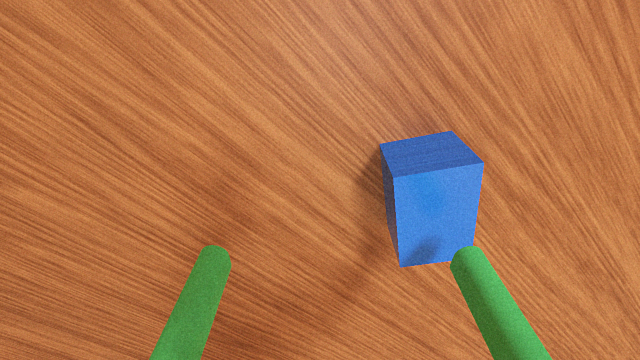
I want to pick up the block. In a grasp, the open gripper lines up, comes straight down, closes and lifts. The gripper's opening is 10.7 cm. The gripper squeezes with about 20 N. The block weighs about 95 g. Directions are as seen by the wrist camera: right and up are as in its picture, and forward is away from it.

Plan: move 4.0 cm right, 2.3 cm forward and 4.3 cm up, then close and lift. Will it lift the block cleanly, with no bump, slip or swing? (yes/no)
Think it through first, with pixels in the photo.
Open fingertips: [313, 171] and [502, 171]
Their height above the table: 1.6 cm
Way in: clear.
The fingers overlap it by 2.2 cm from their tips.
Width at the pads: 4.5 cm
Once gripped, the pads press on it about 15° from head-on.
Weight: about 95 g
Center of mass: [425, 201], 1.9 cm horizontally from the middle of where it's gripped
The pads can hold that.
Answer: yes

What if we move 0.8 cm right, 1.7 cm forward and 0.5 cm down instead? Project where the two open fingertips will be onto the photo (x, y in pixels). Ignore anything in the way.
[255, 258] and [451, 259]
